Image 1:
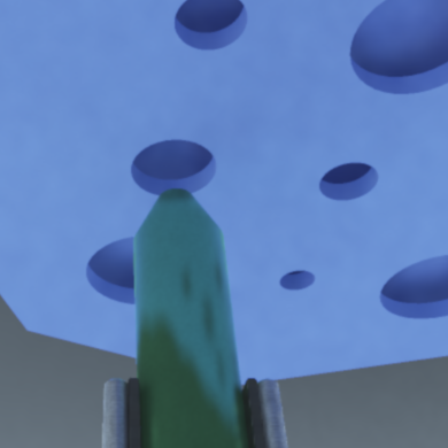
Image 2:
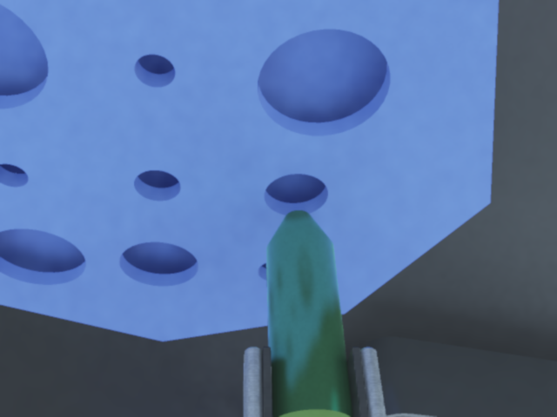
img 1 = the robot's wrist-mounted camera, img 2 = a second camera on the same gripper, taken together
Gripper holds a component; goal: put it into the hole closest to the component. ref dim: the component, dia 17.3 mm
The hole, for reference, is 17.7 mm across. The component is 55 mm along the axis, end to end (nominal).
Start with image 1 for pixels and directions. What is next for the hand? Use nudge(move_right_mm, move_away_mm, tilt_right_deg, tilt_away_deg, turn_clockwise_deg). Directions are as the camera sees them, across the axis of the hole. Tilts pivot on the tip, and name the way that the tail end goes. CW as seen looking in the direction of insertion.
nudge(0.0, 0.0, 0, 0, 0)
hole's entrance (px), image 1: (173,169)
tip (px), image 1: (175,199)
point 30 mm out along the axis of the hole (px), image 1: (182,292)
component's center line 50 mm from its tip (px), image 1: (193,444)
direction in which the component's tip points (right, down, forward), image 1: [-0.03, -0.77, 0.64]
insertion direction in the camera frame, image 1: [-0.03, -0.77, 0.64]
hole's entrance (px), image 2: (296,195)
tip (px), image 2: (297,218)
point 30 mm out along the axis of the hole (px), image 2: (302,288)
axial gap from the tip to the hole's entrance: 8.1 mm
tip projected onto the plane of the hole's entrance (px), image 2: (296,195)
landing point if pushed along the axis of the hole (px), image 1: (173,169)
